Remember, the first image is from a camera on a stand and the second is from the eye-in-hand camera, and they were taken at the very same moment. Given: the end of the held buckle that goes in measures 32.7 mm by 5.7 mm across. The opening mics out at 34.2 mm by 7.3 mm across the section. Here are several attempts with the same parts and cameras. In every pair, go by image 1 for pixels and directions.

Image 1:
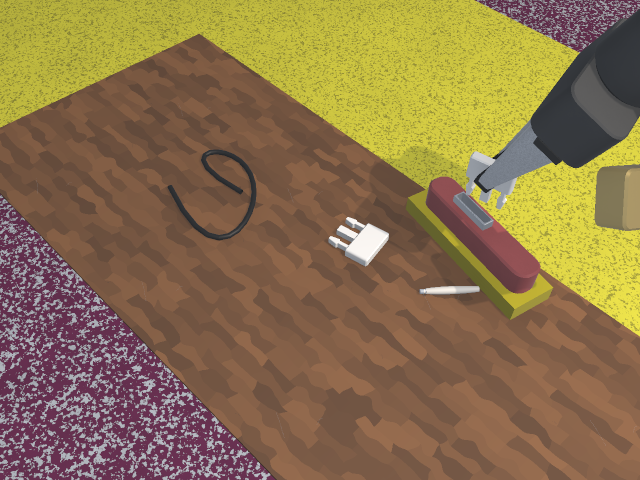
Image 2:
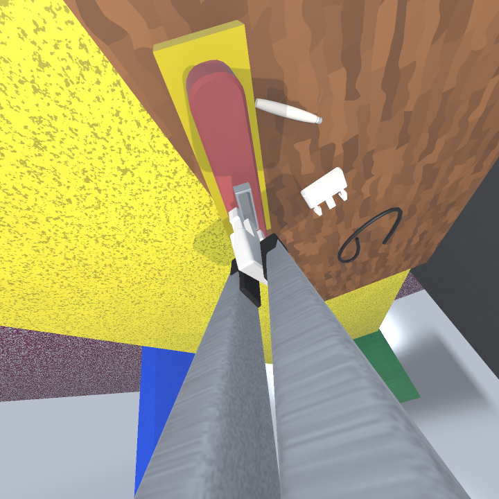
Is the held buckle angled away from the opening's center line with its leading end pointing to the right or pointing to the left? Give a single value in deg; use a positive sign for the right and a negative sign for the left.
1
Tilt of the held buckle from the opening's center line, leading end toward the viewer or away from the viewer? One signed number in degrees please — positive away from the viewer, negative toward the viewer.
0
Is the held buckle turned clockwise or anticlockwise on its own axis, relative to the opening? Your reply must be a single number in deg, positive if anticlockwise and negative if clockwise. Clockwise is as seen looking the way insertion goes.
24
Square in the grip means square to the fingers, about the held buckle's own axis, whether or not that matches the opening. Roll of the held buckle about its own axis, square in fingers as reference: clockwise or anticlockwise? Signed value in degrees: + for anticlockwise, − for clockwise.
0
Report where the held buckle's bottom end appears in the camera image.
(484, 199)
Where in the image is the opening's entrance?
(473, 207)
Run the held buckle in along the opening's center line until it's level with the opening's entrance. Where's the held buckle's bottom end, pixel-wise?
(480, 210)

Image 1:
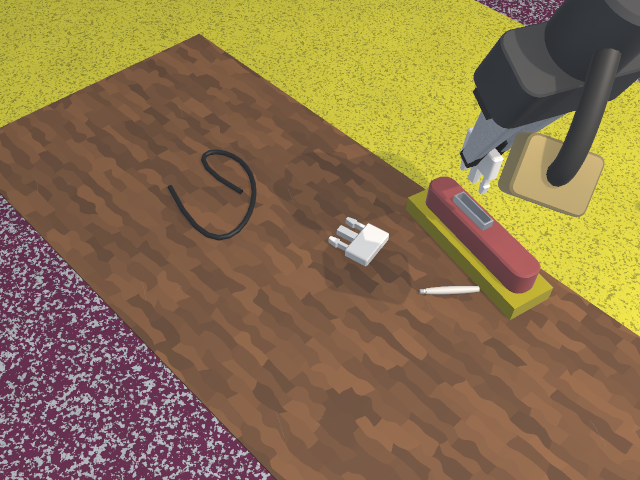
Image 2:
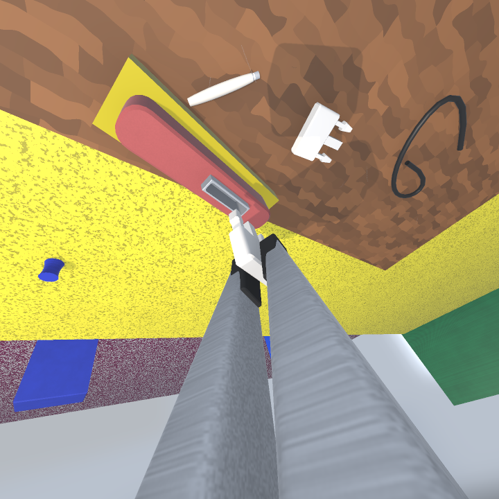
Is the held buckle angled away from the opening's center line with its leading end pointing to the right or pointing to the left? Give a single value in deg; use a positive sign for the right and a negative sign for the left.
-2
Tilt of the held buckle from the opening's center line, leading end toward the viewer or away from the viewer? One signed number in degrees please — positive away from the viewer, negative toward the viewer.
1
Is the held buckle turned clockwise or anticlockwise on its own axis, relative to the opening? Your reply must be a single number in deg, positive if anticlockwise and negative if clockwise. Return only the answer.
-7
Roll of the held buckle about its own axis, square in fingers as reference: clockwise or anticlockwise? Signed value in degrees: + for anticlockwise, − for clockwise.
0
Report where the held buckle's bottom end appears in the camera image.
(473, 180)
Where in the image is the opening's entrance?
(473, 207)
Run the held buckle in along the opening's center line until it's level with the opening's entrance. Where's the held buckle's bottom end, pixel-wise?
(465, 206)

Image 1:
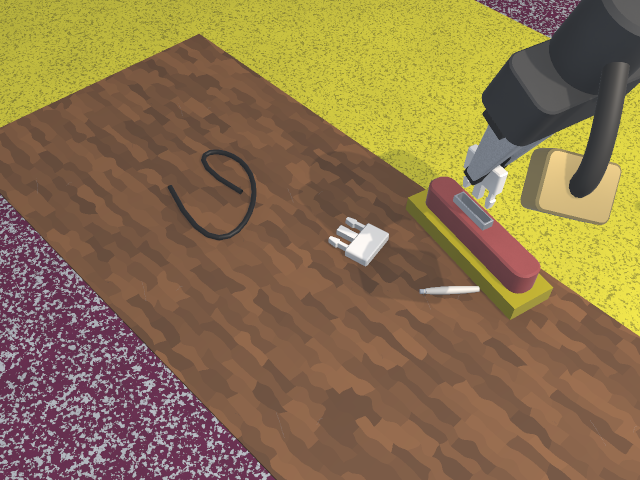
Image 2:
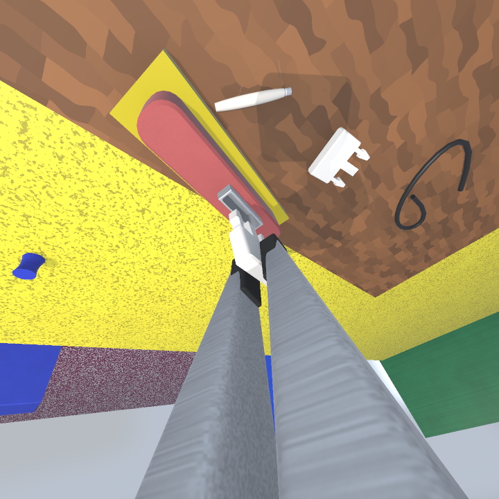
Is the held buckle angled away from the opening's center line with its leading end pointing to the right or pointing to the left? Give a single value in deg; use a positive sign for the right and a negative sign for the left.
0
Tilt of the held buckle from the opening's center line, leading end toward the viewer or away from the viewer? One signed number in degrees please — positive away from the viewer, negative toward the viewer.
0
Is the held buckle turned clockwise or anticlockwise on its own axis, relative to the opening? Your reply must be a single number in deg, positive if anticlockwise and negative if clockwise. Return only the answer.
0
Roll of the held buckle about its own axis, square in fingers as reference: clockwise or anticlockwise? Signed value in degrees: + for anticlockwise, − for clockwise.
0
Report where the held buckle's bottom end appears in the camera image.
(477, 195)
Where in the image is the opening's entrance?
(473, 207)
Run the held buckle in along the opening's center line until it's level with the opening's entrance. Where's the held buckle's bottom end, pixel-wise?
(473, 207)

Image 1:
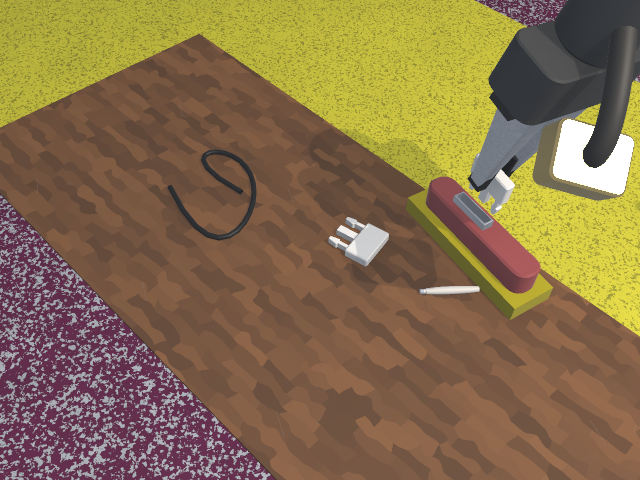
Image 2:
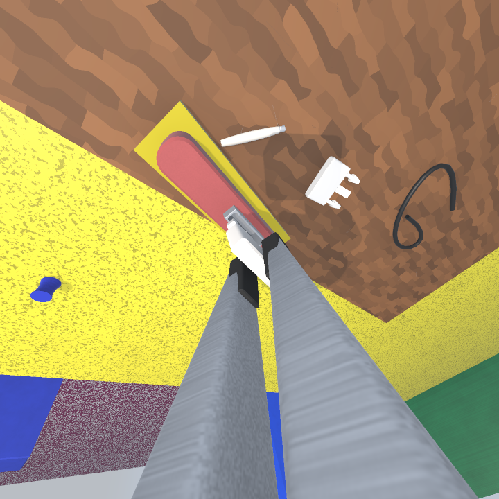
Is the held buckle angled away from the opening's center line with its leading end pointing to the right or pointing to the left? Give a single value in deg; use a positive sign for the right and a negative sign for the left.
-3
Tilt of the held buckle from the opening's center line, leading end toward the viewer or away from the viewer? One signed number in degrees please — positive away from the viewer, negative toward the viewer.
9
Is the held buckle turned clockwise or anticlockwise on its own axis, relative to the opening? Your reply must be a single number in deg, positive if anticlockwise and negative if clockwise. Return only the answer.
0
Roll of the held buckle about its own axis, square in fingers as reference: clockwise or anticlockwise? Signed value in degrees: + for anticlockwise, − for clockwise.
2
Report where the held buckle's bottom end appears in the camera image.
(483, 199)
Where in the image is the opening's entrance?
(473, 207)
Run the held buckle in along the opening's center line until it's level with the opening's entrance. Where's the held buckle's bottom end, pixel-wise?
(479, 213)

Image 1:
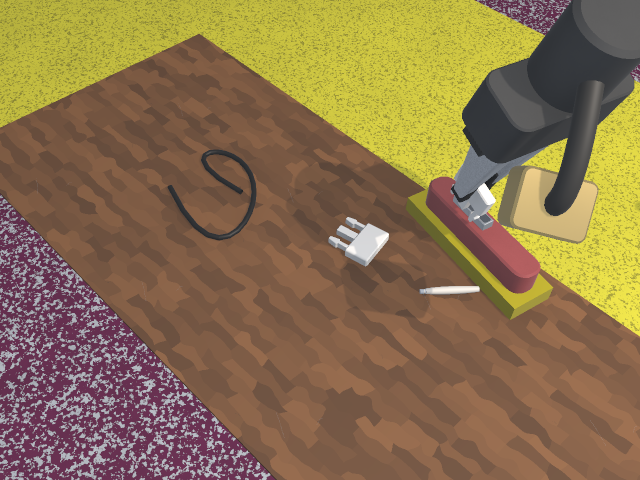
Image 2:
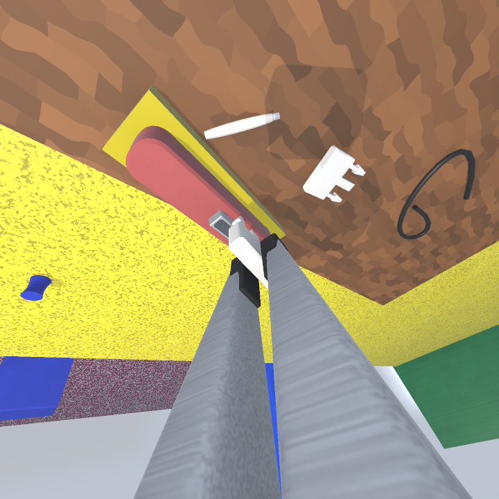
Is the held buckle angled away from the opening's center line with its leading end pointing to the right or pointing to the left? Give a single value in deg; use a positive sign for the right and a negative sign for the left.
-10
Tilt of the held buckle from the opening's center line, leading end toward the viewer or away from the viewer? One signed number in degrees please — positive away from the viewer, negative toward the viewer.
15
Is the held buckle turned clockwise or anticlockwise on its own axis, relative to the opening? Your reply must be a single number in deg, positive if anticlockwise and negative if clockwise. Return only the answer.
-2
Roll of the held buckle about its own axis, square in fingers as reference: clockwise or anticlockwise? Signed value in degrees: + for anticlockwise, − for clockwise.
1
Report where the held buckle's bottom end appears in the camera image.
(462, 205)
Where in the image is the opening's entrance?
(473, 207)
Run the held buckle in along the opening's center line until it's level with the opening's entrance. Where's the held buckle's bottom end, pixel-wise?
(461, 209)

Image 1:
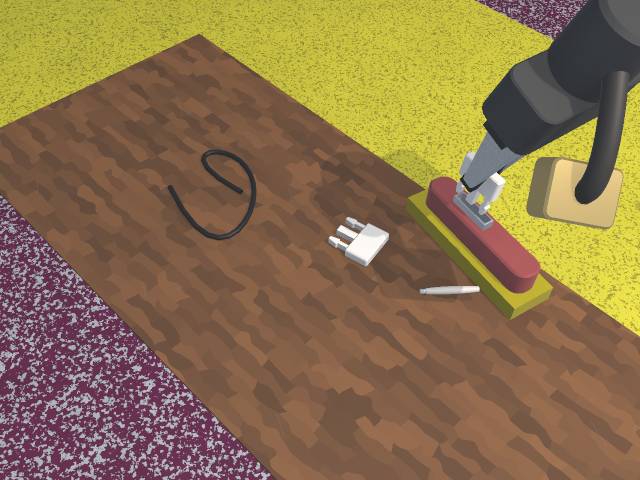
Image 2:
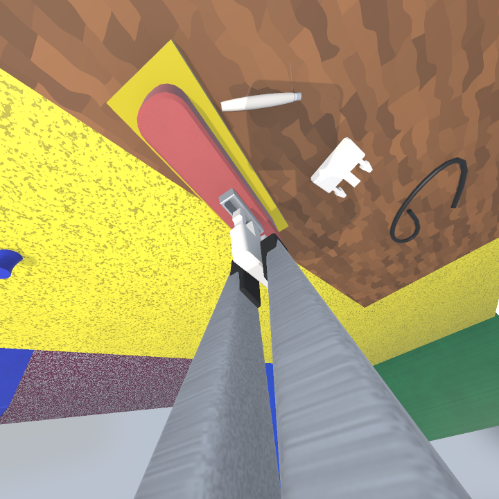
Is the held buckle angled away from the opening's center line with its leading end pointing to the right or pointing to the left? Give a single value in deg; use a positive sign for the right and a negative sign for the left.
-6
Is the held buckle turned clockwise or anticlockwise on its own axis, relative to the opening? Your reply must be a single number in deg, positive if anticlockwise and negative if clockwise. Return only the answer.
4
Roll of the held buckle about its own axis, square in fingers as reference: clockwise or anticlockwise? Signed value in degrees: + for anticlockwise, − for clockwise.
0
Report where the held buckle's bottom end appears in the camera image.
(470, 201)
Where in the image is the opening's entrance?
(473, 207)
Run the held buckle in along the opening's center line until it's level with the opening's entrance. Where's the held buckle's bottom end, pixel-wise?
(469, 205)
